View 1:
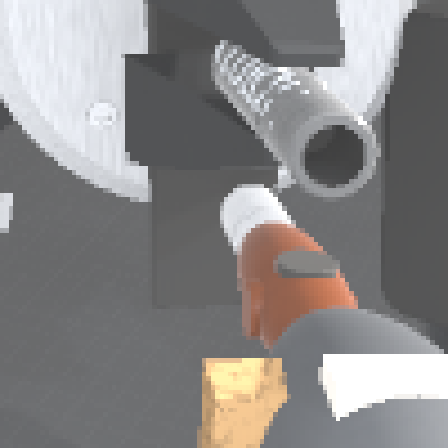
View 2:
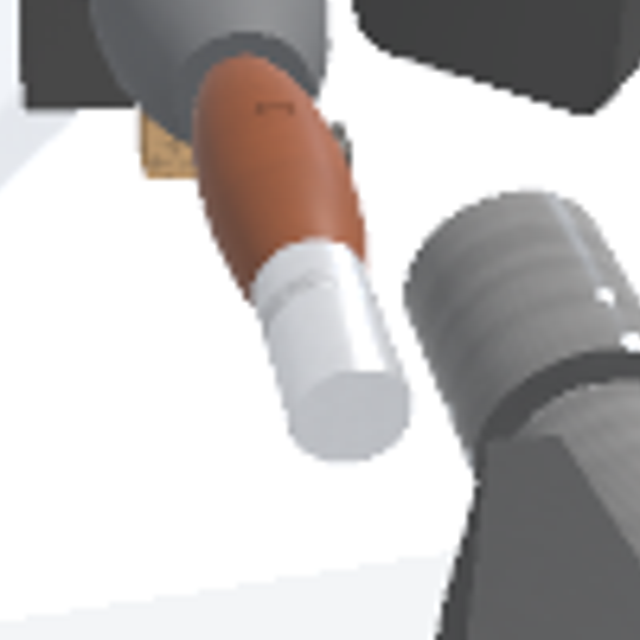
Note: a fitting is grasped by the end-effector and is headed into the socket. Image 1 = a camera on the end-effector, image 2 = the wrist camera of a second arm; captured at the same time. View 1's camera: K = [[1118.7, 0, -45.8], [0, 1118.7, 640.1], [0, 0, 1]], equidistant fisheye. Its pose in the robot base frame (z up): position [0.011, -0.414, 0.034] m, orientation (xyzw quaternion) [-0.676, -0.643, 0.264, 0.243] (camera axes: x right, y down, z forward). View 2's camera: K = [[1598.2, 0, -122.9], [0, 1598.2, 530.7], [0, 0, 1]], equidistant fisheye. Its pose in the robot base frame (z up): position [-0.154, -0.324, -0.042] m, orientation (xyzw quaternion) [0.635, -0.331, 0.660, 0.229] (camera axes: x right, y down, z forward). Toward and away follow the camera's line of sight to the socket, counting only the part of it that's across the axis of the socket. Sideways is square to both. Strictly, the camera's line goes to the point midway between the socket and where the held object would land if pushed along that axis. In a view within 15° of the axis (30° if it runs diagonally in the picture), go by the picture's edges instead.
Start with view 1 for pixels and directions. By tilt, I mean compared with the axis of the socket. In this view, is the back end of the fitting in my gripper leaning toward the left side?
Yes
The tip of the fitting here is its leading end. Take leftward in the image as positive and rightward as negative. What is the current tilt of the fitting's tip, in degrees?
-4°
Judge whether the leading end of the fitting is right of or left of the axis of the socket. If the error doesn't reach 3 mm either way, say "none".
Left
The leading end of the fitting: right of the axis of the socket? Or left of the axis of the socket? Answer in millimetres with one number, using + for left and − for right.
9
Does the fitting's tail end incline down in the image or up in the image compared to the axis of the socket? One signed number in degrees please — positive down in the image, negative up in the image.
-2
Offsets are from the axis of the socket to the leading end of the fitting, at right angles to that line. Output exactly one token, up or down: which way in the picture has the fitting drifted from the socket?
down
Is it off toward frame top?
No
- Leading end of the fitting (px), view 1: (250, 212)
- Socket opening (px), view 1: (334, 156)
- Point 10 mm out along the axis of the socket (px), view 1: (365, 191)
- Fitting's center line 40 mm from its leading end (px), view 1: (346, 395)
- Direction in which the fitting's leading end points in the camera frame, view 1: [0.03, -0.67, 0.74]
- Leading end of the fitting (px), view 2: (352, 417)
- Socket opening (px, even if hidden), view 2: (503, 273)
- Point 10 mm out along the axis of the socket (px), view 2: (442, 156)
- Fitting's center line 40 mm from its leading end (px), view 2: (229, 58)
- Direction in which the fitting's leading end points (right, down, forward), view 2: [-0.02, 0.69, -0.72]
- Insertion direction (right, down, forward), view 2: [0.03, 0.73, -0.68]
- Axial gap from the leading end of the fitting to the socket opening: 0 mm
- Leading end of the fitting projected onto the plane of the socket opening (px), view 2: (354, 422)
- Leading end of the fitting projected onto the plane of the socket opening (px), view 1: (249, 211)
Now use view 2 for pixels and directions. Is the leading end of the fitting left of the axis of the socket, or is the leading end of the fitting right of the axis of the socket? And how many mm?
Left, 10 mm
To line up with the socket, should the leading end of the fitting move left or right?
Right
